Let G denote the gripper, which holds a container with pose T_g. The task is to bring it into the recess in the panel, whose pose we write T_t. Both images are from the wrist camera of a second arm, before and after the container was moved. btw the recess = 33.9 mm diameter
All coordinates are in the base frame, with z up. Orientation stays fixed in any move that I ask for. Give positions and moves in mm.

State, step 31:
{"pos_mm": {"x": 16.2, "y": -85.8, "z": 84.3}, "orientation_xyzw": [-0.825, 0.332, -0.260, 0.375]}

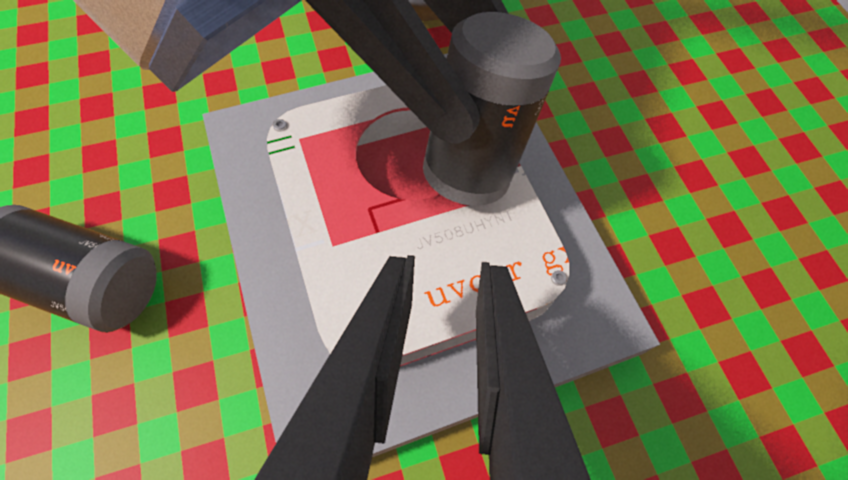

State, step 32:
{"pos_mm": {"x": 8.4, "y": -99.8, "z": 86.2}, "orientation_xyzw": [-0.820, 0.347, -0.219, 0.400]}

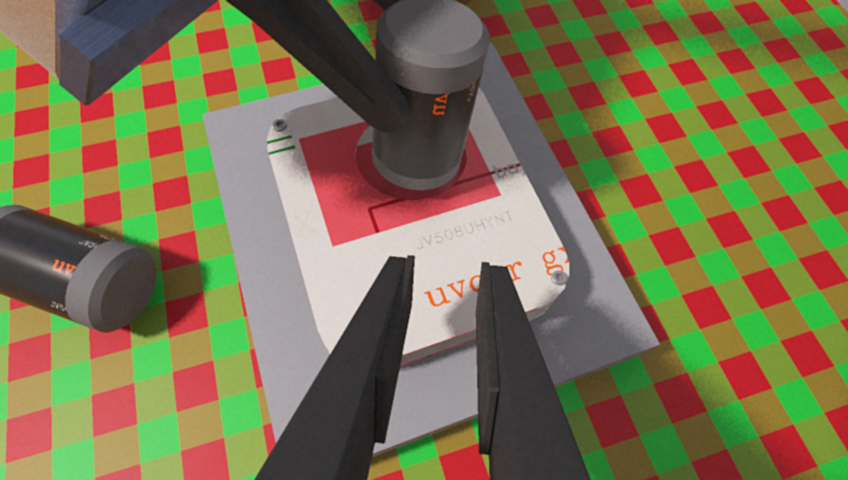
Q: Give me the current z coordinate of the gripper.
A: 86.2 mm
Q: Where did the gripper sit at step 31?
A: {"x": 16.2, "y": -85.8, "z": 84.3}
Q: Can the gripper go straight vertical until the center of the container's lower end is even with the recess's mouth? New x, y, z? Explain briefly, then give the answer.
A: Now at {"x": 8.4, "y": -99.8, "z": 86.2}
Move by {"x": 0.0, "y": 0.0, "z": -4.2}
x: 8.4 + 0.0 = 8.4
y: -99.8 + 0.0 = -99.8
z: 86.2 - 4.2 = 82.0
Final answer: {"x": 8.4, "y": -99.8, "z": 82.0}
